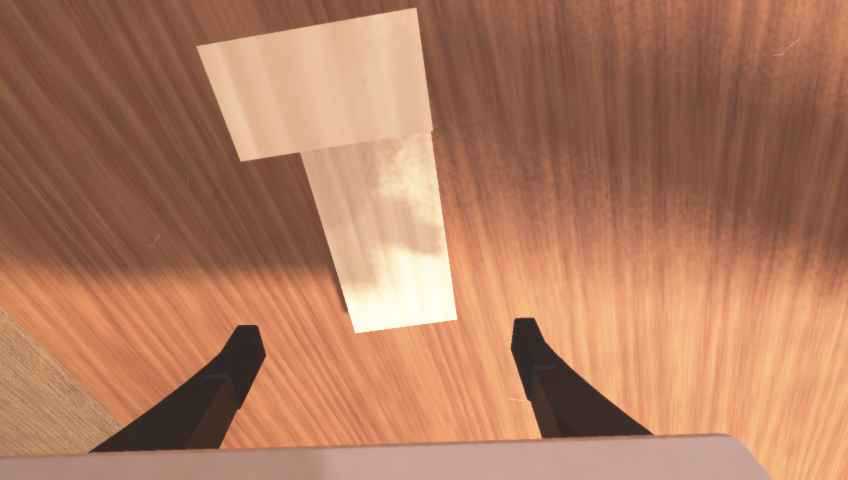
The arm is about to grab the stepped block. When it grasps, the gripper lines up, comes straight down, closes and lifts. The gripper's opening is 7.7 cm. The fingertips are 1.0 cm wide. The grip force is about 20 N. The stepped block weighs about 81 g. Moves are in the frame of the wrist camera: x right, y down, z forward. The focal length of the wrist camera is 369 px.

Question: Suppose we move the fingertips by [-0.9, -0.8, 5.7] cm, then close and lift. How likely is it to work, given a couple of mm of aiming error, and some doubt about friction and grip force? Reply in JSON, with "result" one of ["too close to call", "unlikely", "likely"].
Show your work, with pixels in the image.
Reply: Open fingertips: [298, 288] and [464, 284]
Their height above the table: 0.6 cm
Way in: clear.
The fingers overlap it by 0.8 cm from their tips.
Width at the pads: 4.8 cm
Once gripped, the pads press on it head-on.
Weight: about 81 g
Center of mass: [367, 164], 6.1 cm horizontally from the middle of where it's gripped
The pads can hold that.
Answer: {"result": "likely"}

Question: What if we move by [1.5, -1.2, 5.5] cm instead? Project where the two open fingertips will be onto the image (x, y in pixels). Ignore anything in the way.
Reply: [348, 281] and [515, 277]

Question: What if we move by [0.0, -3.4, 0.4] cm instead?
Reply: [268, 229] and [510, 224]

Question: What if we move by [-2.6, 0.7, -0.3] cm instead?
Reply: [172, 367] and [429, 360]

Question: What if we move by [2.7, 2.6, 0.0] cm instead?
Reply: [351, 425] and [599, 418]

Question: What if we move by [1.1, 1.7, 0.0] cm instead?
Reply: [298, 395] and [547, 387]

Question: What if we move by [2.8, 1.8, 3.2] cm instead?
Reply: [368, 363] and [562, 357]

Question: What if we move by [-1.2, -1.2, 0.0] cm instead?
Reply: [222, 300] and [472, 294]
